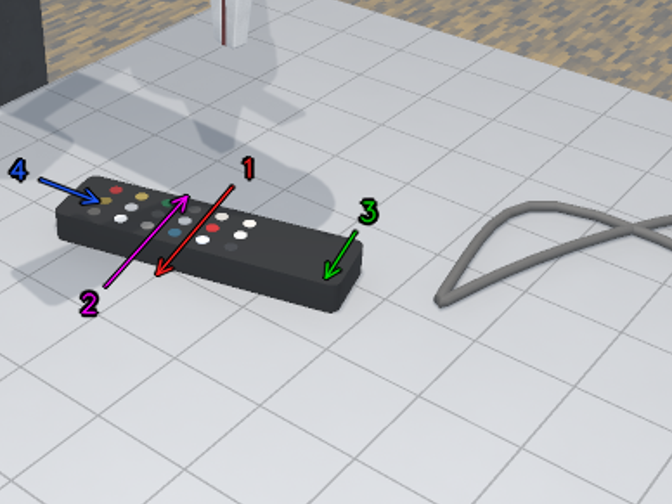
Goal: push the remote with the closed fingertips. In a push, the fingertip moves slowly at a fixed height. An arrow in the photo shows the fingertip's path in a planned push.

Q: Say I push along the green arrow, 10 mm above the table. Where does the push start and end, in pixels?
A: From [355, 232] to [325, 277]

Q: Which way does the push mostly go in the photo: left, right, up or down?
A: down

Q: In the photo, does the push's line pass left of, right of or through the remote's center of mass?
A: Right of it

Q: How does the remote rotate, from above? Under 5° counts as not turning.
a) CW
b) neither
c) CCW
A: a
